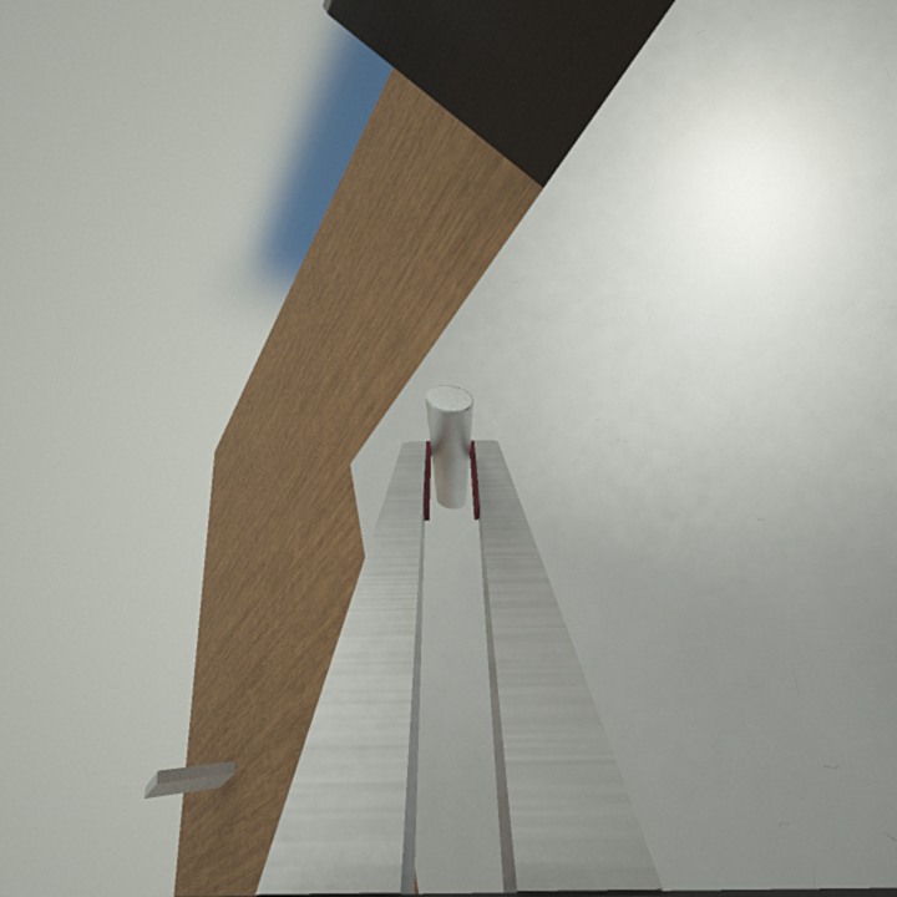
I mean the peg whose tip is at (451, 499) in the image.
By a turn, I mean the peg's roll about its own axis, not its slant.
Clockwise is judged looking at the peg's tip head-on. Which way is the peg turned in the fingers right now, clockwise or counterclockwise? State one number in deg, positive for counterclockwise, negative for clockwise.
13
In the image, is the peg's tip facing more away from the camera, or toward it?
Away
